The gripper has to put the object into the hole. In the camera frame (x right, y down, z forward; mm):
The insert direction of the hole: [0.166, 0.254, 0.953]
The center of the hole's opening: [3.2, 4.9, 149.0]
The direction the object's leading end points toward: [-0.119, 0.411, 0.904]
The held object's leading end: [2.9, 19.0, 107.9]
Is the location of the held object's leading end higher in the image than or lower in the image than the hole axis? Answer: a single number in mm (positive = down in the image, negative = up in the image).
+24.3

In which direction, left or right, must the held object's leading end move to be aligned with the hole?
left

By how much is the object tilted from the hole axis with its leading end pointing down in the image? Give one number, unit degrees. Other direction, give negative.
+9

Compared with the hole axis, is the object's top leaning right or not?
yes
